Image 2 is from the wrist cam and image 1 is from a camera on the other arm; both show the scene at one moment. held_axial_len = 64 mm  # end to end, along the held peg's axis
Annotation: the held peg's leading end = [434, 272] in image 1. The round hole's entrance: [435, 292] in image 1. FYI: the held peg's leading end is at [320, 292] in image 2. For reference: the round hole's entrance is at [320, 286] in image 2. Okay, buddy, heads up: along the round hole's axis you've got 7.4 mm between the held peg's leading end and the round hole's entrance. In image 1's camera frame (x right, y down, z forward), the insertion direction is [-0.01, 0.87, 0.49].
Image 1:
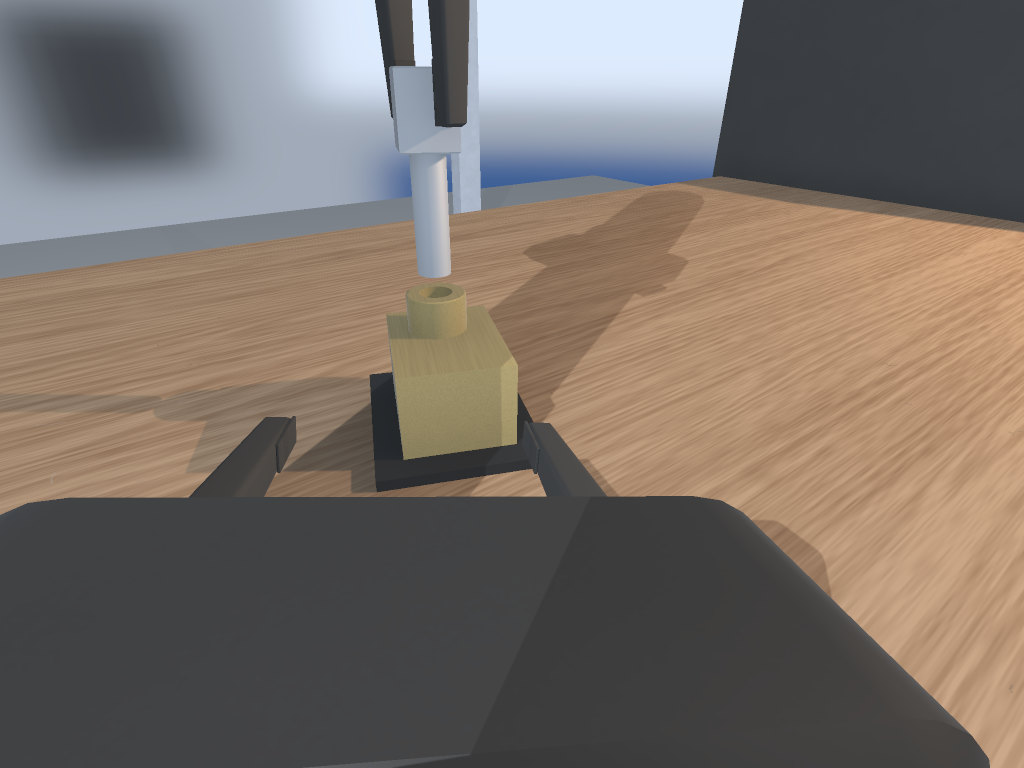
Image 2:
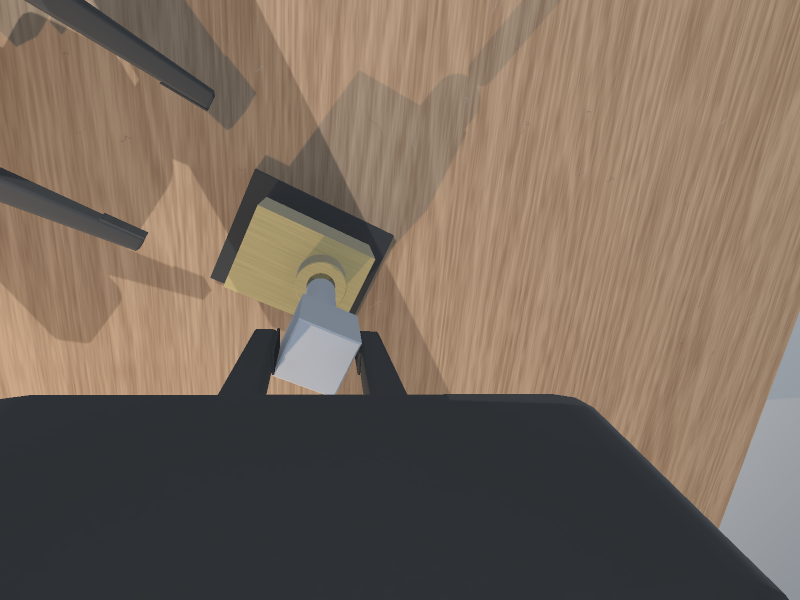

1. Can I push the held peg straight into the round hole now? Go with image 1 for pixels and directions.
Yes. It's lined up and straight, so push it straight in.
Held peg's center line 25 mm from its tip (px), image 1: [430, 200]
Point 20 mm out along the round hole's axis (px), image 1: [432, 237]
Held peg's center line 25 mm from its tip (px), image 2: [319, 312]
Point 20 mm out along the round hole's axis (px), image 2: [320, 301]
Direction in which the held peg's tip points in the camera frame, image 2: [-0.15, -0.32, 0.94]
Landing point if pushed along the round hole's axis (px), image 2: [320, 286]
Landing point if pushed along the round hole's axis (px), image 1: [435, 292]
